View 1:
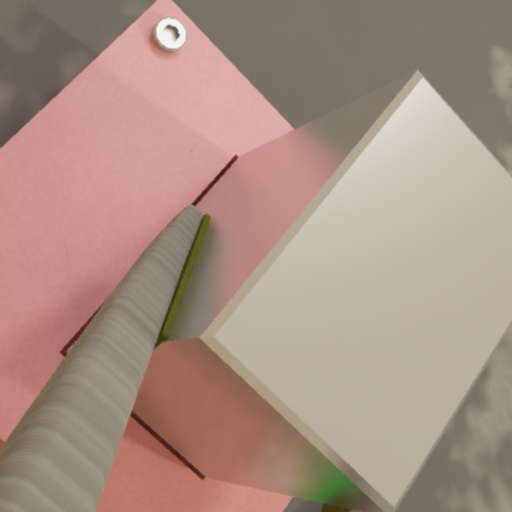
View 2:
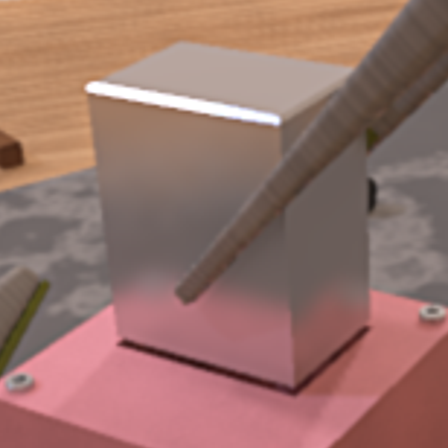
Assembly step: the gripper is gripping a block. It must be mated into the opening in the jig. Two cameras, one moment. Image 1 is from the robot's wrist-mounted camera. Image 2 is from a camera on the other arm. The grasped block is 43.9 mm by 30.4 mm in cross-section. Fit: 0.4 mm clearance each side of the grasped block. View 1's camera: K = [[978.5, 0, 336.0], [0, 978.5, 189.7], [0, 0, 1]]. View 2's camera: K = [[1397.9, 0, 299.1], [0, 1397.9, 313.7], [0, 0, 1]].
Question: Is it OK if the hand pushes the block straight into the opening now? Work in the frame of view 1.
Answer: Yes. It's lined up and straight, so push it straight in.
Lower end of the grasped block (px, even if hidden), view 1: [222, 310]
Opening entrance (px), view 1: [219, 311]
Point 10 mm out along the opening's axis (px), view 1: [244, 307]
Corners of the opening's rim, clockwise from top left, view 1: [235, 154], [355, 276], [202, 480], [59, 352]
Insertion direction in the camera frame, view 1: [-0.49, 0.17, 0.85]
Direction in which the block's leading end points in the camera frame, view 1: [-0.49, 0.17, 0.85]
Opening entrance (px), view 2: [244, 336]
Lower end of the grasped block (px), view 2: [244, 331]
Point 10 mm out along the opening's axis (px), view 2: [241, 294]
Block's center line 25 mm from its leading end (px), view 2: [236, 223]
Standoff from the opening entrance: 1.1 mm
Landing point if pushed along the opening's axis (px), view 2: [244, 336]
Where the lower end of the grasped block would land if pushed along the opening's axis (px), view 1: [219, 311]
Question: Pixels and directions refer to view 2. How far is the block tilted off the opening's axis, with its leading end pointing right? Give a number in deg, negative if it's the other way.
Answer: 0.0
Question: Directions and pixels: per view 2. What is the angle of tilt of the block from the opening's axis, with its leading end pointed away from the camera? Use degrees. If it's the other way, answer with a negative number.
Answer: 0.0
